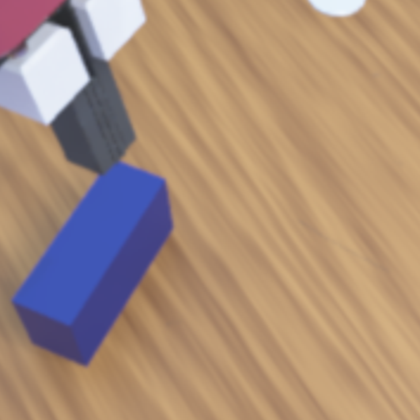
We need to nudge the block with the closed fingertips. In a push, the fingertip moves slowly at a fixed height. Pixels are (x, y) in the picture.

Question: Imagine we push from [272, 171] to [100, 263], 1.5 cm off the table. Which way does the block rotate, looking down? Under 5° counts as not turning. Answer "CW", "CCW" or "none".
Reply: CCW
